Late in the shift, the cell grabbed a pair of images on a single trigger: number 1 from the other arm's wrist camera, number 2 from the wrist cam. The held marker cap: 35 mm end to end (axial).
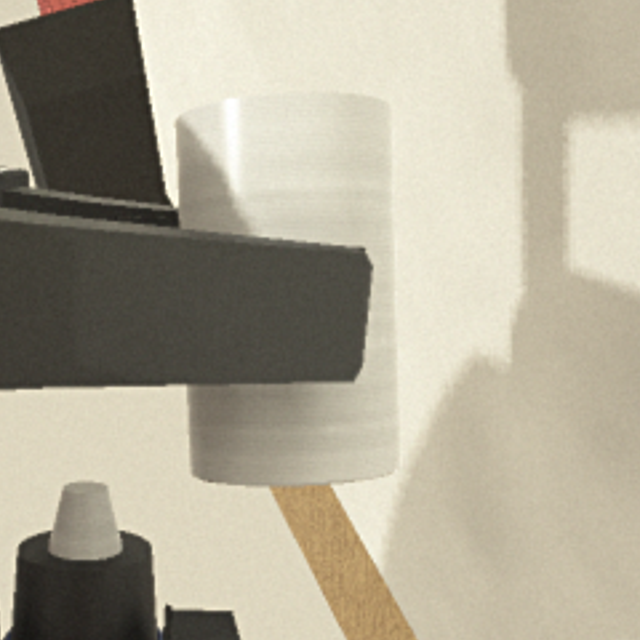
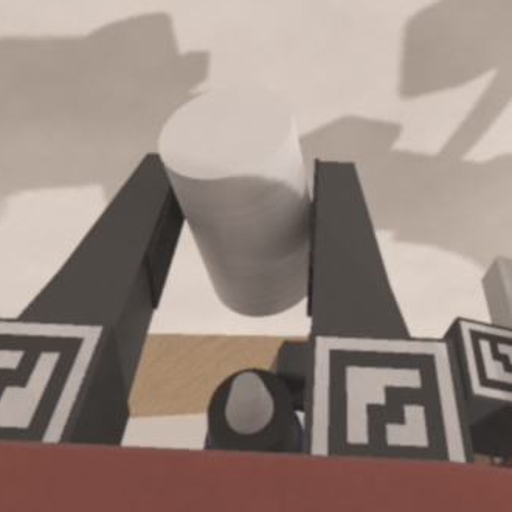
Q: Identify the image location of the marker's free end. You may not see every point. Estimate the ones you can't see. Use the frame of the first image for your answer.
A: [85, 487]
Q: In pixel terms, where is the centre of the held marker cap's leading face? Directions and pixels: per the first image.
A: [294, 471]
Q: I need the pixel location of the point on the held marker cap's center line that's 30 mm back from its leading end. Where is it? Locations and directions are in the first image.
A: [284, 165]
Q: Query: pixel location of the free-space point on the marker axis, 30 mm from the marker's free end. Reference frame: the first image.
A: [87, 185]
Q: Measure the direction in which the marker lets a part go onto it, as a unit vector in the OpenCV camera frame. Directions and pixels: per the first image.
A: [-0.03, 0.98, 0.21]
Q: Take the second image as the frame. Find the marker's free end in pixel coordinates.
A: [246, 386]
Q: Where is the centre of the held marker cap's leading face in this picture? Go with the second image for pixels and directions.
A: [267, 265]
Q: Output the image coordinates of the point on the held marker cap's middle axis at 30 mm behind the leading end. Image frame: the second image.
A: [232, 149]
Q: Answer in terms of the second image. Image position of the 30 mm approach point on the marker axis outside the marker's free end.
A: [229, 257]
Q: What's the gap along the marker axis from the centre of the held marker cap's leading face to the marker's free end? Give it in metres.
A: 0.0027 m
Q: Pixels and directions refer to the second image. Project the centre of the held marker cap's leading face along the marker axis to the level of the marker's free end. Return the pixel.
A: [268, 275]
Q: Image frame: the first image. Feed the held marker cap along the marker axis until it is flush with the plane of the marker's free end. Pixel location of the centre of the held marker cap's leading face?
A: [293, 497]
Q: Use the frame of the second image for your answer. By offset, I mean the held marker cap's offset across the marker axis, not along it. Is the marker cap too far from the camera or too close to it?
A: Too far from the camera, by 20.3 mm.
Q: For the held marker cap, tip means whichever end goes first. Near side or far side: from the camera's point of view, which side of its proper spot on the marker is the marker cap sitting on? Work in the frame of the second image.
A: Far side
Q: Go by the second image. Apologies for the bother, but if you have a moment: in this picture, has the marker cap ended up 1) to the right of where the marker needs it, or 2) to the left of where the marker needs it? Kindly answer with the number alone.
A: 1
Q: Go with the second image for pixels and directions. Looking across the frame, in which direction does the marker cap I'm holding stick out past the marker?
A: To the right.
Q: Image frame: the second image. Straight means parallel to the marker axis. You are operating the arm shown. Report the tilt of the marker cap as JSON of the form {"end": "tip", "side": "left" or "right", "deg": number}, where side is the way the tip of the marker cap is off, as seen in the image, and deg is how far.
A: {"end": "tip", "side": "right", "deg": 8}
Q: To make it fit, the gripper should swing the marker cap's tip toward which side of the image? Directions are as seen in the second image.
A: Left
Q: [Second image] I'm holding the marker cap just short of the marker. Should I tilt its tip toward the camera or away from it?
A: Toward the camera.
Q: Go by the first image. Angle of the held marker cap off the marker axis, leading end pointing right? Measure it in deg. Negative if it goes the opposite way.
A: 4
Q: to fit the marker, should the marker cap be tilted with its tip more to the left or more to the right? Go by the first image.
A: left
